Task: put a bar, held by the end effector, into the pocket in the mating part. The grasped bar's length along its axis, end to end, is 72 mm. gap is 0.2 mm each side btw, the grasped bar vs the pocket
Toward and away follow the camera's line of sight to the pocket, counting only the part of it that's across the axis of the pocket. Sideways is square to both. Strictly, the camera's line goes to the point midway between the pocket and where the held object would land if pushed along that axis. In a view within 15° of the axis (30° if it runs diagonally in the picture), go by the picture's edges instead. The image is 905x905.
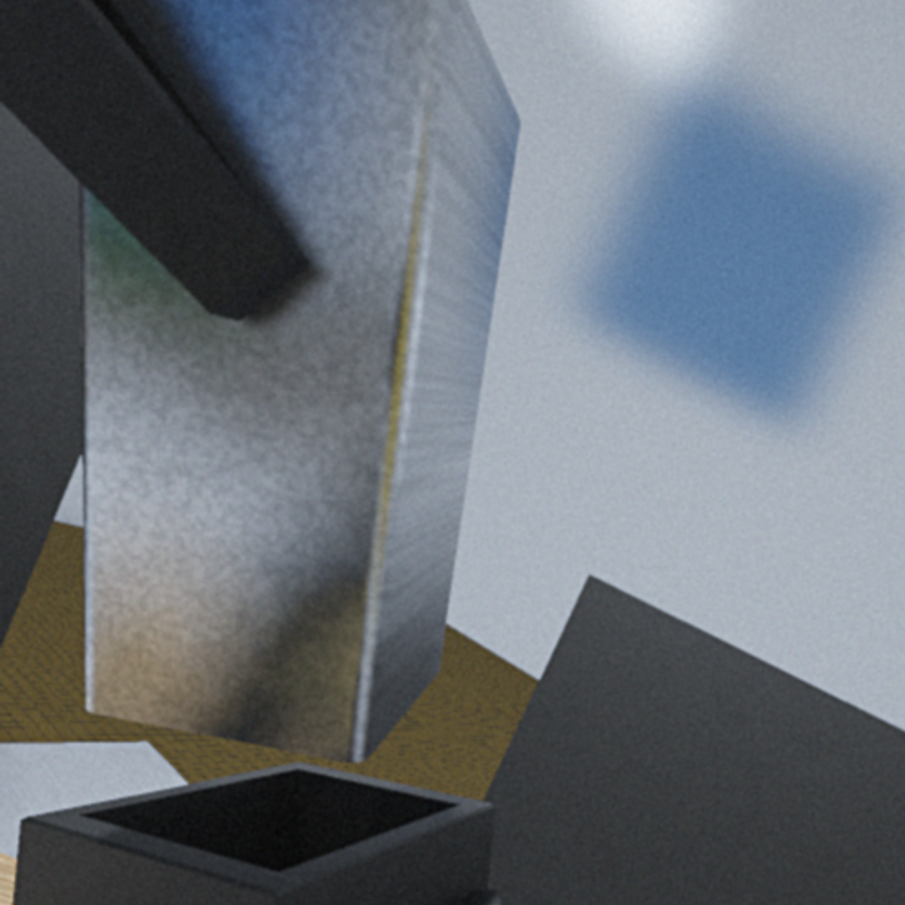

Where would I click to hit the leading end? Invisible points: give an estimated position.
(291, 684)
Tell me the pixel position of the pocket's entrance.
(290, 809)
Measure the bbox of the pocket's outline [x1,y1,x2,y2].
[77, 768, 461, 872]
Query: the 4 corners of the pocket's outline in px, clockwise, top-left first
(77, 814), (297, 768), (461, 804), (278, 872)
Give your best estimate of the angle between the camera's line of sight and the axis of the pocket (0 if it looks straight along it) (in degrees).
73°
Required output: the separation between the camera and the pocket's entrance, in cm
10.2 cm
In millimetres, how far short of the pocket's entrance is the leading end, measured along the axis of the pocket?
15.9 mm
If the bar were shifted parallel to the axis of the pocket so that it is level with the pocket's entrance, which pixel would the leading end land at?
(279, 807)
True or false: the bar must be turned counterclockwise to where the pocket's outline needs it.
False
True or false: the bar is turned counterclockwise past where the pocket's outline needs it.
True
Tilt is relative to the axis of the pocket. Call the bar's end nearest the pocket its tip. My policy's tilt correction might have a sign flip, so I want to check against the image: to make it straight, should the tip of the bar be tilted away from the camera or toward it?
The tip should be tilted toward the camera.
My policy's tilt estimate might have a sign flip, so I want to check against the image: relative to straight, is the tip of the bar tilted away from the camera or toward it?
The tip is tilted away from the camera.
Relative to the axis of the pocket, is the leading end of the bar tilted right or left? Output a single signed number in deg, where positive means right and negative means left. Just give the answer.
+1
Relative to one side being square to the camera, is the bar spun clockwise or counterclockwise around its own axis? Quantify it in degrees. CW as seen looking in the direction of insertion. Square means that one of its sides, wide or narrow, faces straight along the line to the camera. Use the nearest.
clockwise, 25°
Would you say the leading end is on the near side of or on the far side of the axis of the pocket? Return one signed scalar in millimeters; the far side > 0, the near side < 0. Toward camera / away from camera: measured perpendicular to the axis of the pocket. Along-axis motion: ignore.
+0.8
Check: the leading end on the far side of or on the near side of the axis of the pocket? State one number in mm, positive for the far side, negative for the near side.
+0.8
